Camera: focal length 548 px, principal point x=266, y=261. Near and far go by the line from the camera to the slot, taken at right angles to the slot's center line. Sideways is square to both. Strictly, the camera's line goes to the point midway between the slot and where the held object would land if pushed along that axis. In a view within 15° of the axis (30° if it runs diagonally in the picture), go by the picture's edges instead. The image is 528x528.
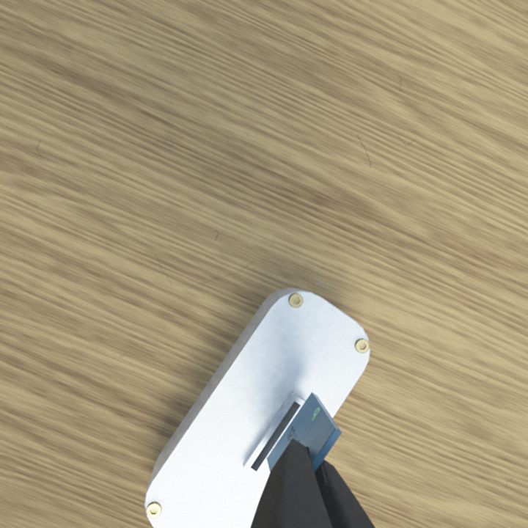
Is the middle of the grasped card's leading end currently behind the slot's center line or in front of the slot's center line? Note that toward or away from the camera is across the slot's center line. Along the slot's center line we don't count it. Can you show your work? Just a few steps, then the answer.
Leading end at x=291, y=426, slot at x=275, y=436
Gap along the axis ≈ 5.1 mm
Pushed straight in, it lands at x=289, y=421
Its miss has a component of 7.9 px toward the viewer
Scale that way ≈ 3.22 px/mm
Offset = 7.9 / 3.22 = 2.5 mm
So: In front
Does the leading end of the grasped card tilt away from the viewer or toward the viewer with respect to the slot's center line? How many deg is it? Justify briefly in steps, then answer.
Leading end at x=291, y=426
10 mm back along its center line: x=296, y=438
If it were straight, that would be at x=296, y=437
The difference has a component of 1.6 px away from the viewer
At about 3.53 px/mm, that's 1.6 / 3.53 = 0.5 mm
Its tail end leans asin(0.5 / 10) = 3° that way, so its leading end points toward the viewer
So: 3 degrees toward
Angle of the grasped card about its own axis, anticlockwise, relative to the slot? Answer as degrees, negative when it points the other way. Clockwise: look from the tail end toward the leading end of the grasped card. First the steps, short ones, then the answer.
Across its leading end, its midline runs from x=269, y=459 to x=314, y=393
Matched to the slot, that would run from x=269, y=459 to x=314, y=393
So it's rolled about 0°
So: 0
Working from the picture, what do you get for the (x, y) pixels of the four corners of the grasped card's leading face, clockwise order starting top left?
x=311, y=391, x=317, y=395, x=272, y=461, x=266, y=458
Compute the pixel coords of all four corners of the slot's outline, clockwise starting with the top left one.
x=294, y=400, x=301, y=405, x=256, y=472, x=249, y=467
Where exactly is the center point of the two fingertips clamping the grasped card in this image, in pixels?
x=307, y=458
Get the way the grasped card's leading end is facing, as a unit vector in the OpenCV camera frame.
[-0.10, -0.04, 0.99]
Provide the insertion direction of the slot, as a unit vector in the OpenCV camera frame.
[-0.09, 0.01, 1.00]
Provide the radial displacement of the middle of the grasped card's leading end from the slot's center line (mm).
6.2
